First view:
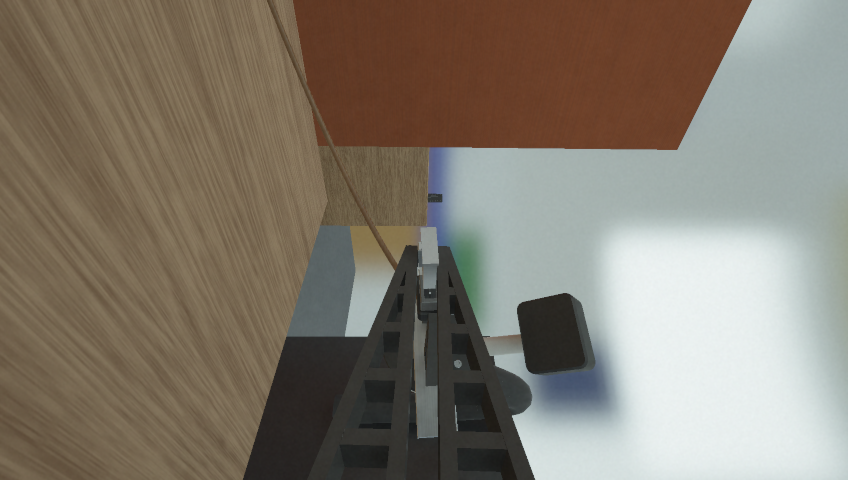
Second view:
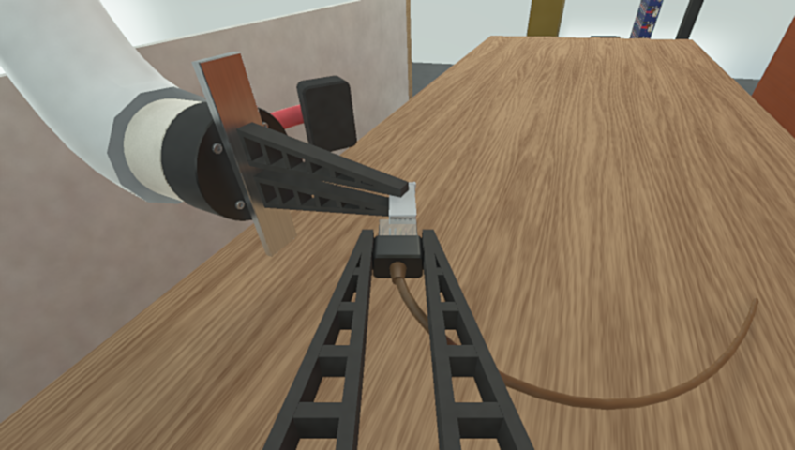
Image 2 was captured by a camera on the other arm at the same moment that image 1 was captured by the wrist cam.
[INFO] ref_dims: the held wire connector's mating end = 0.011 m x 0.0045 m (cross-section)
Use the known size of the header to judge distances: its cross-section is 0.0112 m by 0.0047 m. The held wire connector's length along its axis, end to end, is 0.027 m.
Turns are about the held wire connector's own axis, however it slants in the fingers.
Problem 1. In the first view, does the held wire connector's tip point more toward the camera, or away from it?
Away
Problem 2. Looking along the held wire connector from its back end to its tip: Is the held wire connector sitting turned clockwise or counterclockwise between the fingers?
Counterclockwise
